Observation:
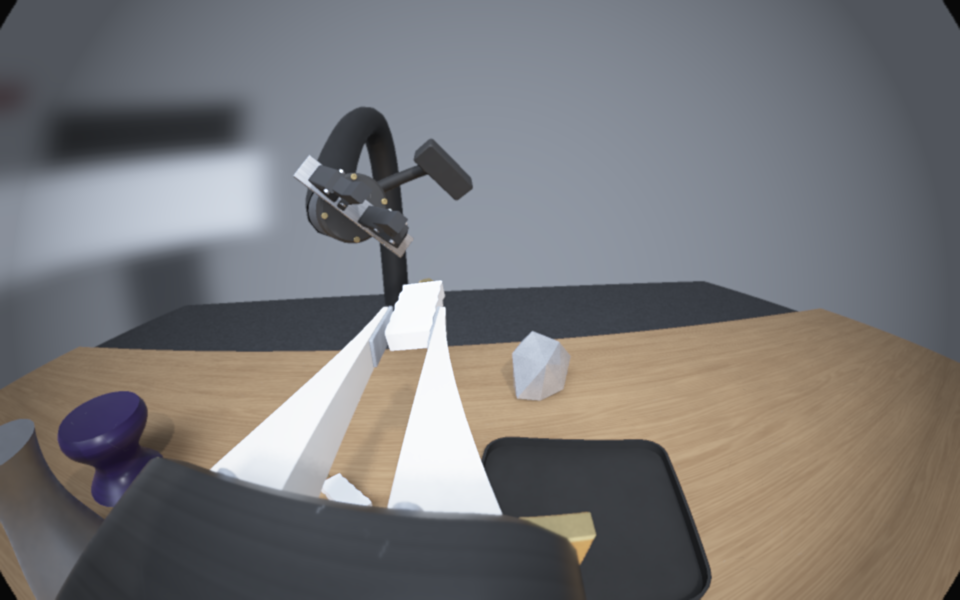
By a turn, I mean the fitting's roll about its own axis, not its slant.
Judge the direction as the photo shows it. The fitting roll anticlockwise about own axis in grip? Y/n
Yes
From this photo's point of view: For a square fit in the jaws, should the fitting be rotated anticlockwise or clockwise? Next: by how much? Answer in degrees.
7° clockwise
